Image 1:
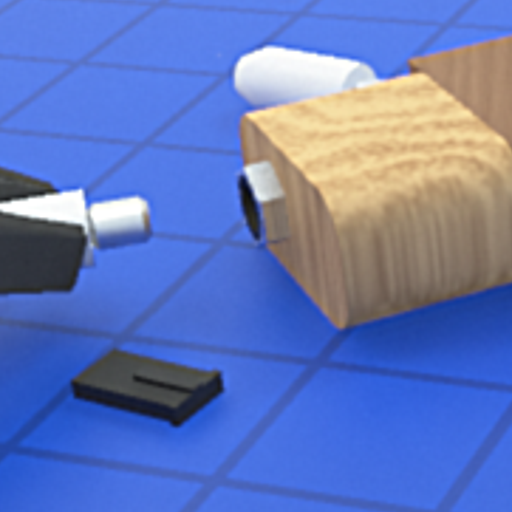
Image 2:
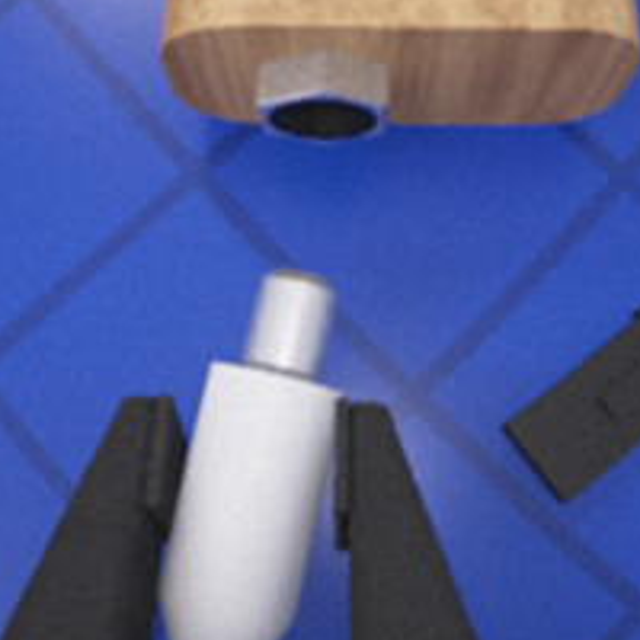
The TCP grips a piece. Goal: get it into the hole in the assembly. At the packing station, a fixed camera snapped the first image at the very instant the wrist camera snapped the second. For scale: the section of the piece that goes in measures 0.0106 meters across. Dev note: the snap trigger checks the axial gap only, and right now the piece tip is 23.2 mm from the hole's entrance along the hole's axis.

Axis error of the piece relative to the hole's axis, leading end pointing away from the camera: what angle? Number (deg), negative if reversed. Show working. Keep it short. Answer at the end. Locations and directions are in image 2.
If it were straight, the piece would be seen about 78° from end-on
It's seen about 80° from end-on
Its tail end leans 80 - 78 = 2° away from the camera, so its leading end points towards the camera
Answer: -2

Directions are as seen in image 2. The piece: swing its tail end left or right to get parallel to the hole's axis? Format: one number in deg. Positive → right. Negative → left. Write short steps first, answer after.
Leading end at (303, 277)
30 mm back along its center line: (250, 500)
If it were straight, that would be at (298, 506)
The difference has a component of 48.7 px left
At about 8.01 px/mm, that's 48.7 / 8.01 = 6.1 mm
Its tail end leans asin(6.1 / 30) = 12° that way, so its leading end points right
Answer: 12

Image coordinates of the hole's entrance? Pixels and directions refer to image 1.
(250, 208)

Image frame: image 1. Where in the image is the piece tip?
(149, 218)

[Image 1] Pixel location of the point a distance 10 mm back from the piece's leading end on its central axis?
(106, 226)

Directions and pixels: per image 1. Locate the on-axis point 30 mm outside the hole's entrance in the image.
(125, 239)

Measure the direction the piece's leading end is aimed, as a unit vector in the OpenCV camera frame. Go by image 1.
[0.97, -0.18, 0.14]

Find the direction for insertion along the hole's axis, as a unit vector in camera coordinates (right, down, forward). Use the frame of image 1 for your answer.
[0.91, -0.27, 0.31]

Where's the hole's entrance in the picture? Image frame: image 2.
(323, 120)

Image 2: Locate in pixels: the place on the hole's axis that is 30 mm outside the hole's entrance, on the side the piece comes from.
(319, 331)

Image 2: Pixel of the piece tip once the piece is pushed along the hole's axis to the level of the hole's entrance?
(307, 113)

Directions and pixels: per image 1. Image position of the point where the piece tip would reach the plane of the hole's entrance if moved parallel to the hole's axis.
(245, 194)
